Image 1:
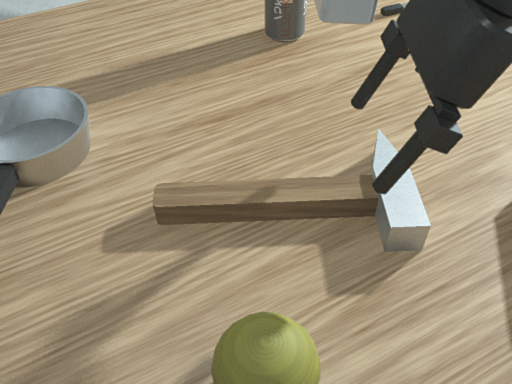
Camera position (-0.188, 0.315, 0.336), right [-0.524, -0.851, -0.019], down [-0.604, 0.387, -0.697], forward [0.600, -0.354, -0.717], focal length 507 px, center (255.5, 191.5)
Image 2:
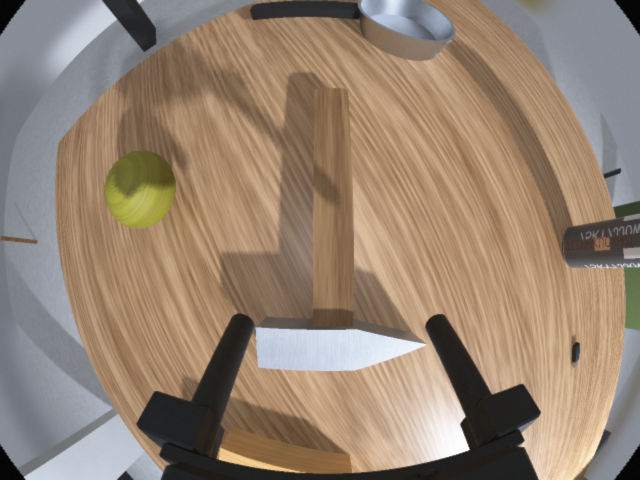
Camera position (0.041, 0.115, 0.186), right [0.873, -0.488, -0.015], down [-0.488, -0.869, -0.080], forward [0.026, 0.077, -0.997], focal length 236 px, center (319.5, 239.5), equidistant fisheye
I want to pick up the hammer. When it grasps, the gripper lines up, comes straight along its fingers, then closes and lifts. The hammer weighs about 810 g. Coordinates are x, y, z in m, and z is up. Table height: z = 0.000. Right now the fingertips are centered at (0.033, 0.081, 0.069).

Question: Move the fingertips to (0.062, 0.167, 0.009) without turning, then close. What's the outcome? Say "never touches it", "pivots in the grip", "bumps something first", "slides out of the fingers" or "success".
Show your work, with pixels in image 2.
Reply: Open fingertips: (258, 187) and (370, 188)
Their height above the table: 0.009 m
Way in: clear.
The fingers overlap it by 0.019 m from their tips.
Width at the pads: 0.028 m
Once gripped, the pads press on it about 10° from head-on.
Weight: about 810 g
Center of mass: (327, 330)
That's more twist than the pads can resist.
Answer: pivots in the grip
